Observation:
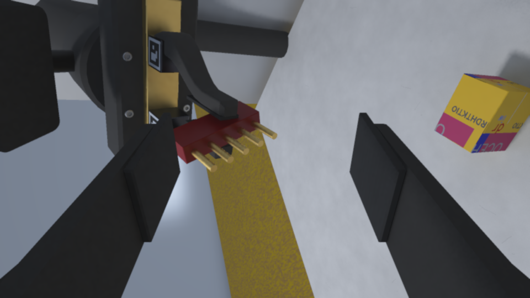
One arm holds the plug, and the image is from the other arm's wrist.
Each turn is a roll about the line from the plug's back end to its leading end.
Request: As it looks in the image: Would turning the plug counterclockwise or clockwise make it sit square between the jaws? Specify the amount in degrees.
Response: Clockwise, 16.4°
